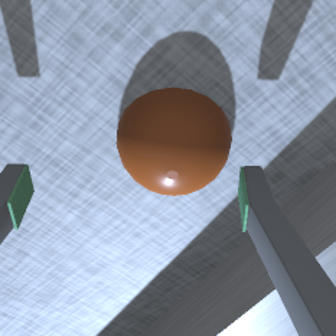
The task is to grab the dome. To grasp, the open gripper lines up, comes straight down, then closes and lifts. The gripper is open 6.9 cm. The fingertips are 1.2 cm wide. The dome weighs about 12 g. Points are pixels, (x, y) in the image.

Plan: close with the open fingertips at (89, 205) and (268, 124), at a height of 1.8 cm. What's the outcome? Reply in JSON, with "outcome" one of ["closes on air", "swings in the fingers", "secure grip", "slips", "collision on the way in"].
{"outcome": "slips"}
